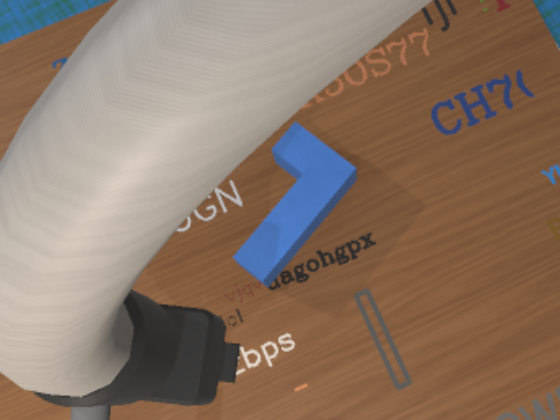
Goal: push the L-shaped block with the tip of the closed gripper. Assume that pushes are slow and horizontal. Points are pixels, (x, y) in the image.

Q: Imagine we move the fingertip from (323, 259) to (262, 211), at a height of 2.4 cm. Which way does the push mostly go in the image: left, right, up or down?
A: left

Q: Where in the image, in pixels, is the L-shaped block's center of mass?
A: (297, 203)

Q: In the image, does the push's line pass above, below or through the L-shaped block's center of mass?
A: Below it

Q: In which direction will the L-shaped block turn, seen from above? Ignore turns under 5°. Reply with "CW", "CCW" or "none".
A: CW
